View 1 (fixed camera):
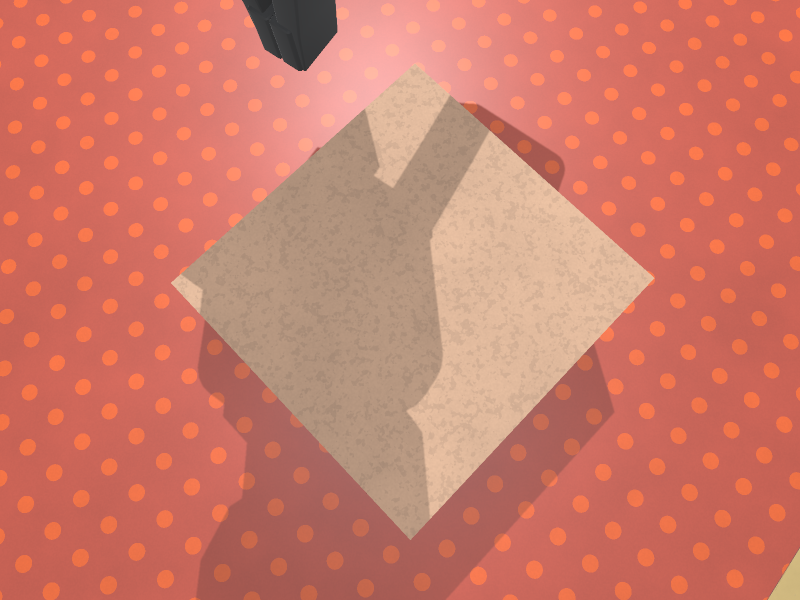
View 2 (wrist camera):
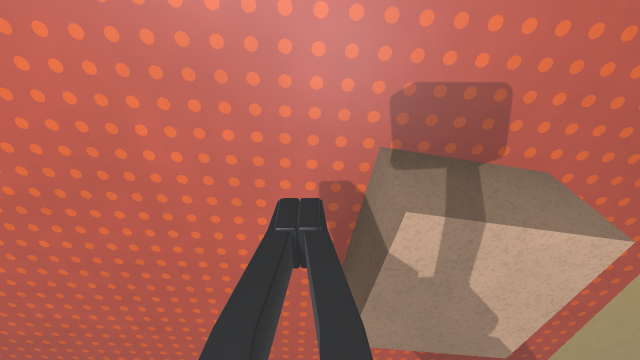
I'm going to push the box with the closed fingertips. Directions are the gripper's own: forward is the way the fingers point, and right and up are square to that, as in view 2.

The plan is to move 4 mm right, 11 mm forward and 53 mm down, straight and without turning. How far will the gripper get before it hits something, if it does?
All the way
